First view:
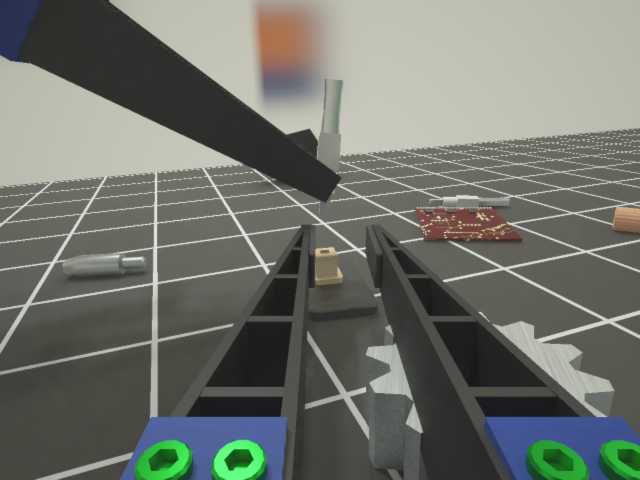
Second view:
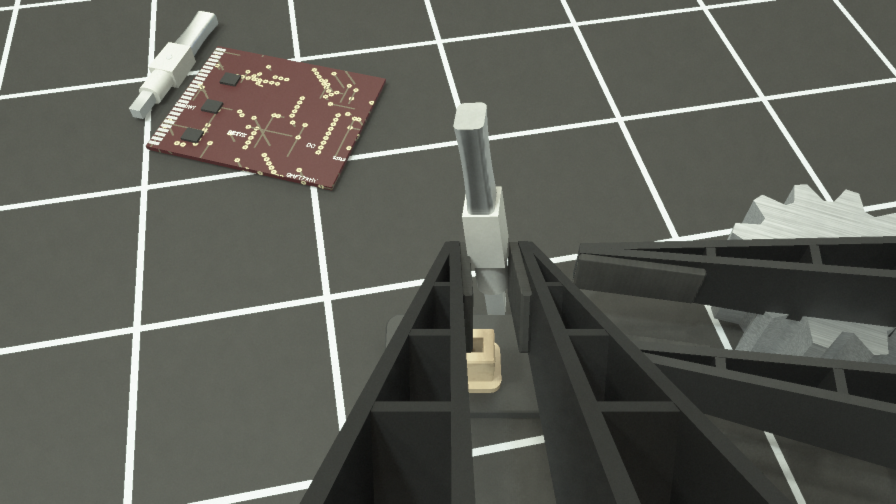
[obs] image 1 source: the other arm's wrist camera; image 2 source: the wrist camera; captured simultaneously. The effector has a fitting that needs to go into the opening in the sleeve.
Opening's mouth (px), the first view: [324, 251]
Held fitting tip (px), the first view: [323, 214]
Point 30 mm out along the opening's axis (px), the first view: [322, 183]
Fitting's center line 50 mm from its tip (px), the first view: [333, 87]
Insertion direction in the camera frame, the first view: [0.04, 0.95, 0.32]
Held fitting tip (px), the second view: [497, 308]
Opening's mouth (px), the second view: [475, 345]
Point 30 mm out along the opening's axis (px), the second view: [479, 275]
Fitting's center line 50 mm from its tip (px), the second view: [471, 128]
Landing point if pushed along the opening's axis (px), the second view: [493, 347]
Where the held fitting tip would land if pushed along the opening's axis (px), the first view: [324, 255]

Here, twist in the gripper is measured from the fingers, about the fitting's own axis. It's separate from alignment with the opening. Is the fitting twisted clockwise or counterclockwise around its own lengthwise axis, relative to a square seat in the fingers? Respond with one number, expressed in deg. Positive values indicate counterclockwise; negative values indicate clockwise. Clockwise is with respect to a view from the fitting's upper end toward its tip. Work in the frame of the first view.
-7.3

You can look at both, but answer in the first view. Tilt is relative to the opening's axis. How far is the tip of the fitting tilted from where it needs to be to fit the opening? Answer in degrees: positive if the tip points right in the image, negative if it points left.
-6.2°

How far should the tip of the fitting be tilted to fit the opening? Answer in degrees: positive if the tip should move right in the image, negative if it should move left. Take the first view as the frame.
+6.2°

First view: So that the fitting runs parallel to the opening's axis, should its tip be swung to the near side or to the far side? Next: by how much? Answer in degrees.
Far side, 8.8°

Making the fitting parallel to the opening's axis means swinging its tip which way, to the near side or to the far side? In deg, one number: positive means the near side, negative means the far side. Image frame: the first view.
-8.8

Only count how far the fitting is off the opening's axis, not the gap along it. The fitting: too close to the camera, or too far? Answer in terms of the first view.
Too close

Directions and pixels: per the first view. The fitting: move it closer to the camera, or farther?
Farther
